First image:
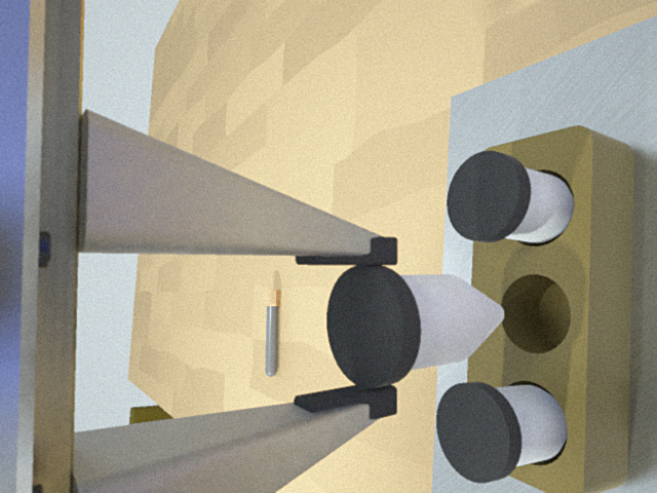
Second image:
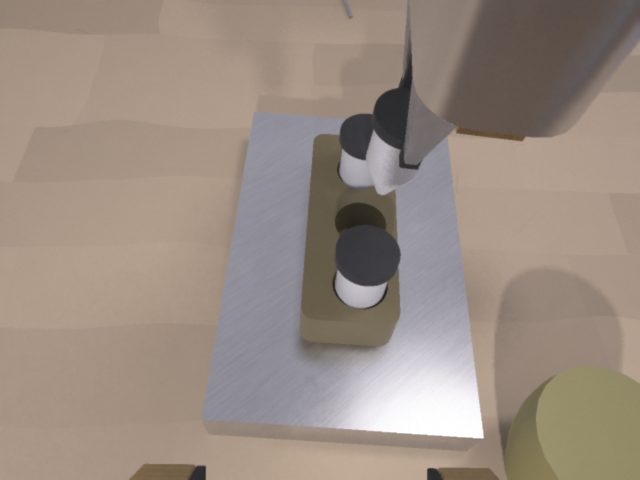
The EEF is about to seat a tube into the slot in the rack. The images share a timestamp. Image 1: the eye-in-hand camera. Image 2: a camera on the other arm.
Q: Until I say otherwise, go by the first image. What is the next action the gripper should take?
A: Swing the tube's rear end 4 deg toward the top of the picture and 3 deg further from the camera, pivoting on its leading end. Move the tube 7.1 mm further from the camera. Then push it straight in.
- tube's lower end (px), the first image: [495, 313]
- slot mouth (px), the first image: [533, 313]
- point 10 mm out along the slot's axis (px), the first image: [515, 312]
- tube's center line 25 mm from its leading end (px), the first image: [440, 318]
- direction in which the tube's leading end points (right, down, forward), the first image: [0.82, 0.02, 0.57]
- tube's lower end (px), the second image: [382, 189]
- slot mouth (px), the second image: [360, 223]
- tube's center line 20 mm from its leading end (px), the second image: [391, 164]
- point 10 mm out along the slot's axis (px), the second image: [362, 211]
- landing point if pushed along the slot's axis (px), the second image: [373, 224]
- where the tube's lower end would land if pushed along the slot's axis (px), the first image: [551, 315]
